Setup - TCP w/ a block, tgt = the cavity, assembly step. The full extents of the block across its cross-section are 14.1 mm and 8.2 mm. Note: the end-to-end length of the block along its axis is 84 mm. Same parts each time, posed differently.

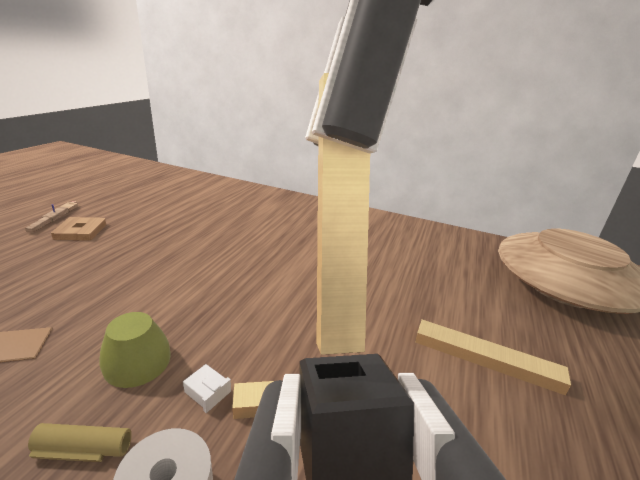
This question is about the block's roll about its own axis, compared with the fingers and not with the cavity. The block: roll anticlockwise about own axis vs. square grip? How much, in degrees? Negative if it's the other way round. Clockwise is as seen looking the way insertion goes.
0.0

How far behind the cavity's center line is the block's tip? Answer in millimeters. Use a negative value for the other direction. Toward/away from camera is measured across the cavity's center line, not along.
0

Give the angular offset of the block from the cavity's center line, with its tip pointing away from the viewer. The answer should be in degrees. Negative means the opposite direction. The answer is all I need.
0.0

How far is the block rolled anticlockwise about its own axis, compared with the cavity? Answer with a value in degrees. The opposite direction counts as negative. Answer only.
0.0

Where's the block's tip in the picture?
(340, 347)

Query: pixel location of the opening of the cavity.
(339, 369)

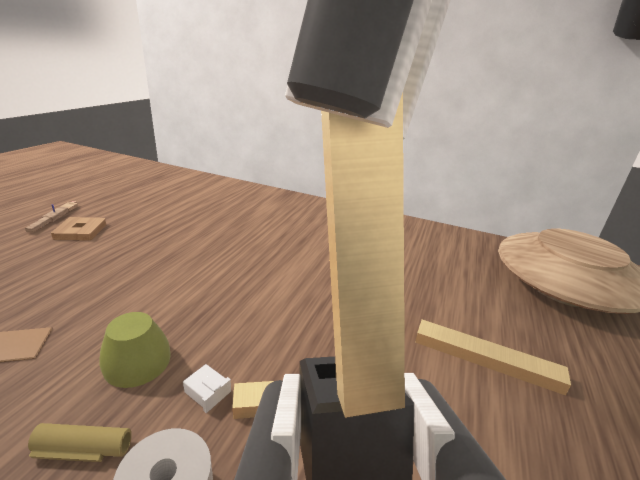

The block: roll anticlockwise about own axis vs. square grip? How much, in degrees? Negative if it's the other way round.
28.3

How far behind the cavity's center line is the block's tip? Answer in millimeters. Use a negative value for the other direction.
-31

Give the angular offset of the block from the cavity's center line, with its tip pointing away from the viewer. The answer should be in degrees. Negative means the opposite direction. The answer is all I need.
6.8

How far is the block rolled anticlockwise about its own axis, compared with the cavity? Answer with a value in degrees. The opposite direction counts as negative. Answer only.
-0.6

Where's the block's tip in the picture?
(370, 401)

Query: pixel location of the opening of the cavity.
(339, 369)

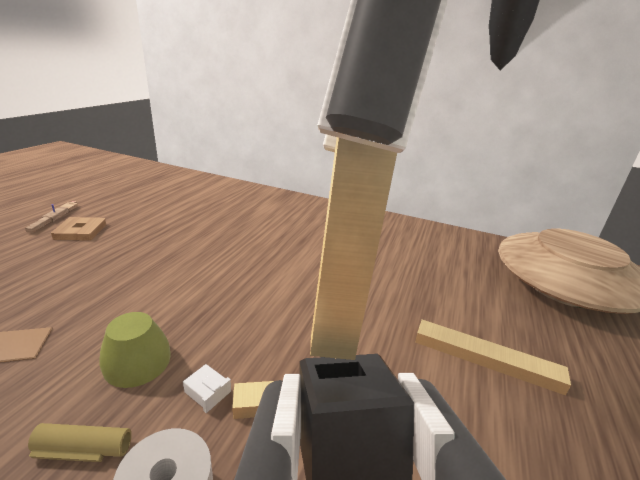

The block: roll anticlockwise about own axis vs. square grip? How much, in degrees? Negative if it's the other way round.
6.2

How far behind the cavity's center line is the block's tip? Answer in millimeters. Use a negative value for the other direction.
-1

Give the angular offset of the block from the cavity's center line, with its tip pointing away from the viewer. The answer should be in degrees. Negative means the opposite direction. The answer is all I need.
18.1

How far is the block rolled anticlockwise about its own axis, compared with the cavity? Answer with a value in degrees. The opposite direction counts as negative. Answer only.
-9.2

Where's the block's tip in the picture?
(332, 348)

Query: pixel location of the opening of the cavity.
(339, 369)

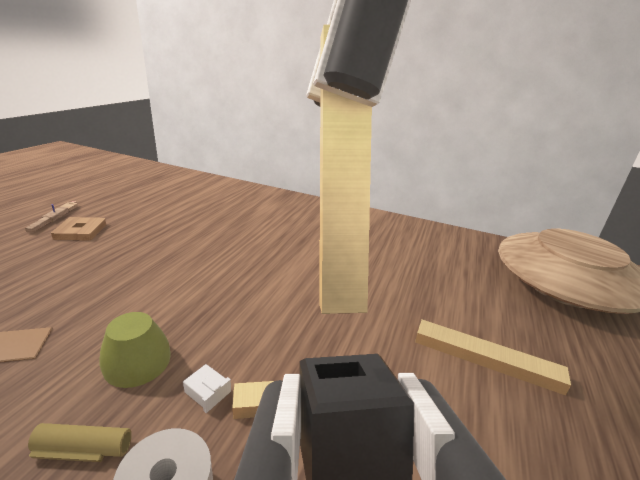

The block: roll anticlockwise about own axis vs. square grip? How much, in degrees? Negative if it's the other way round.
-4.4

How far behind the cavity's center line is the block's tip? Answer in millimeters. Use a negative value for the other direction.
0

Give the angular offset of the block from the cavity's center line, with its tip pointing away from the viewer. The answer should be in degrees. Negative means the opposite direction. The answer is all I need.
-0.3

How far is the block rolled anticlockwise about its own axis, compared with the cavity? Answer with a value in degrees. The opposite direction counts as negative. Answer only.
-4.4

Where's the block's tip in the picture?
(342, 309)

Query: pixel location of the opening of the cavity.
(339, 369)

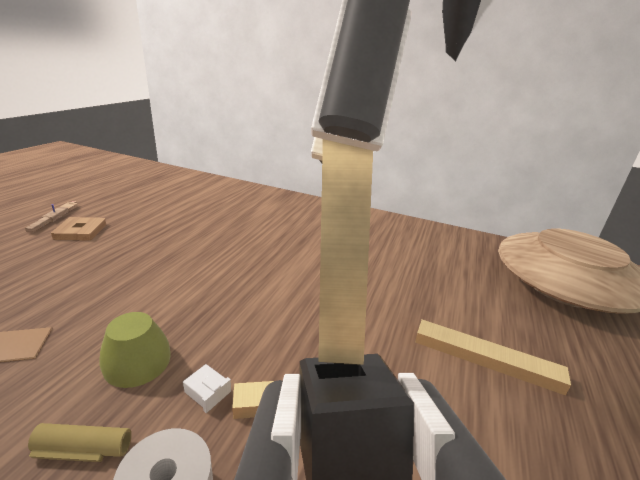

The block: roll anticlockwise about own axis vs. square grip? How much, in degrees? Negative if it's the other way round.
-5.4

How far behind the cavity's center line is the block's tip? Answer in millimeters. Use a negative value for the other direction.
0

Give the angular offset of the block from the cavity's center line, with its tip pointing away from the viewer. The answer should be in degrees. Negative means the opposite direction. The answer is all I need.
3.4

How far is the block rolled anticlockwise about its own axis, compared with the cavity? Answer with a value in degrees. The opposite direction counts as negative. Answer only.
-13.7

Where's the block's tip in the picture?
(341, 356)

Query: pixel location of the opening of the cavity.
(339, 369)

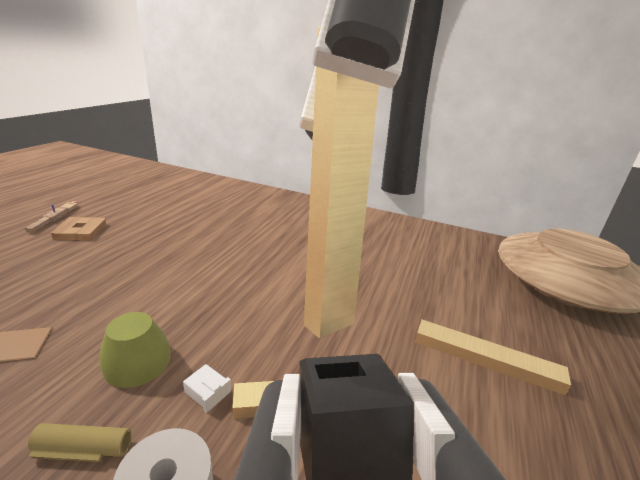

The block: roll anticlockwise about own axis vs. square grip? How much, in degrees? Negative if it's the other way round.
29.0

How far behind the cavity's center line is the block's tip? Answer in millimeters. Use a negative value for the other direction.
-1

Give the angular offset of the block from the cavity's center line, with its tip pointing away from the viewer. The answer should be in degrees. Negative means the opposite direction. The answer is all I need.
12.9

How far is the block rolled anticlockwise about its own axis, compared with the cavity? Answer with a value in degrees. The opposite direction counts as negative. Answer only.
28.6

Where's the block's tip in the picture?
(329, 324)

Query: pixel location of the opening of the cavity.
(339, 369)
